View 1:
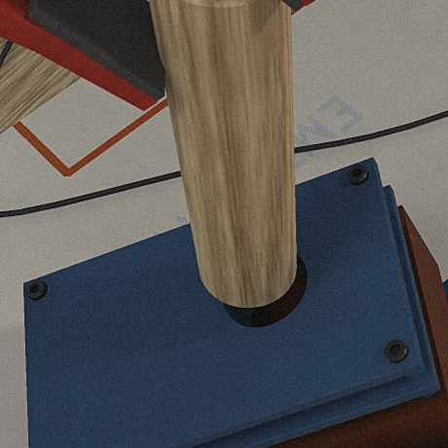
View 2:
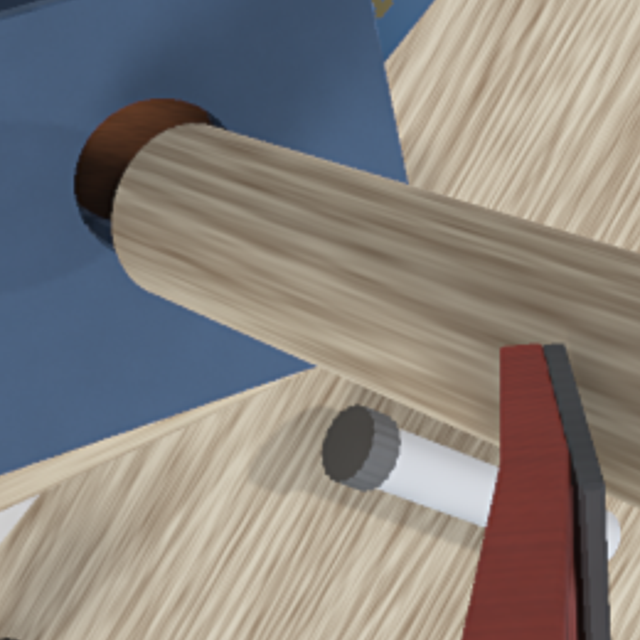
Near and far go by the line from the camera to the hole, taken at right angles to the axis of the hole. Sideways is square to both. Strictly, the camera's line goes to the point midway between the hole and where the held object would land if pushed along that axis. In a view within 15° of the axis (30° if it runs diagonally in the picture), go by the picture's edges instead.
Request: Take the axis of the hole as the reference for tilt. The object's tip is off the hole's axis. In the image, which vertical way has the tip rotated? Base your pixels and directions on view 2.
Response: Down
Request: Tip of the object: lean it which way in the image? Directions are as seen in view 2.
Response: Right
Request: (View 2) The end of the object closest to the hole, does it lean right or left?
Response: It leans left.
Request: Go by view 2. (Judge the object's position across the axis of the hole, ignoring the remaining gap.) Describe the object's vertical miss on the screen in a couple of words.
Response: Too far down
